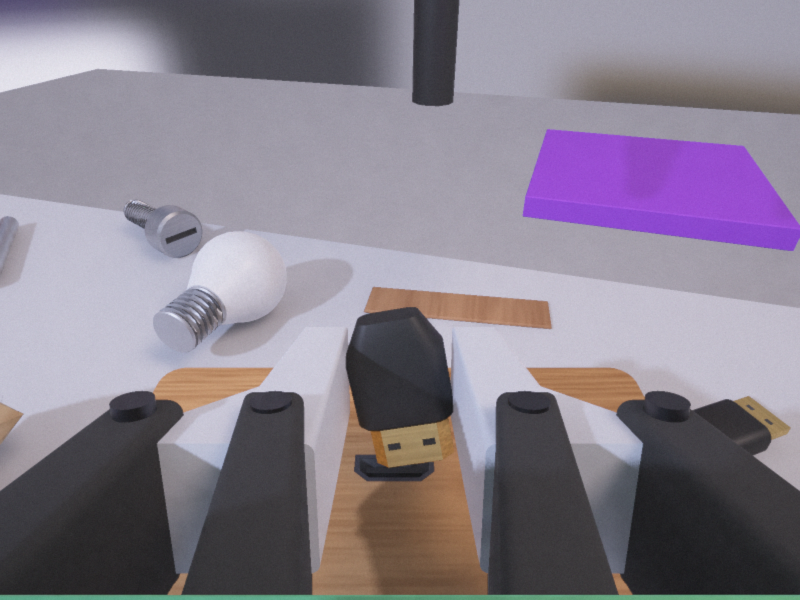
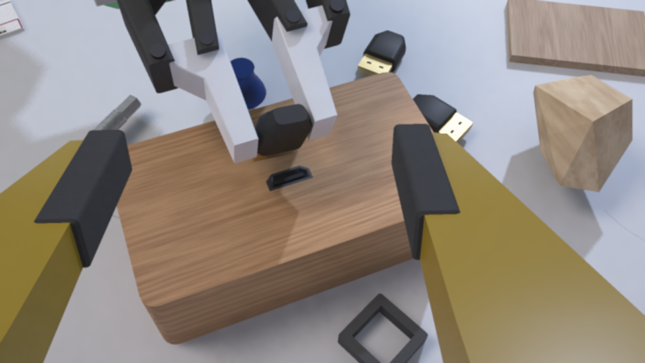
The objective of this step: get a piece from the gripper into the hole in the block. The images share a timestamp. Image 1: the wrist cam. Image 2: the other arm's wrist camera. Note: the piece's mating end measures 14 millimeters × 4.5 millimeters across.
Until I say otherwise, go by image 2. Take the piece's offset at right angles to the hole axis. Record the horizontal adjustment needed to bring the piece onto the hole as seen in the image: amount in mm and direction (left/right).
5.4 mm right
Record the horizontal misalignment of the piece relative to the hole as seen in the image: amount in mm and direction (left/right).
5.4 mm left
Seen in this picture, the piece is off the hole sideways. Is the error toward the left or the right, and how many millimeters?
Toward the left, 5.4 mm
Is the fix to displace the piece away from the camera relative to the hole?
No
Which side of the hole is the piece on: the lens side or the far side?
the far side
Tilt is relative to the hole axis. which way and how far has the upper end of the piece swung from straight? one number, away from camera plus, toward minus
-12°
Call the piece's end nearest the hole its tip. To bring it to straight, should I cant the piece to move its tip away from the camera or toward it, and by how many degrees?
Tip toward the camera, 12°
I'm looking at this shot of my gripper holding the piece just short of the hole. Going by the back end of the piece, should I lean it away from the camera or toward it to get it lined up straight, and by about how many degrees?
Away from the camera, 12°
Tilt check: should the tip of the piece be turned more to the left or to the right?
right
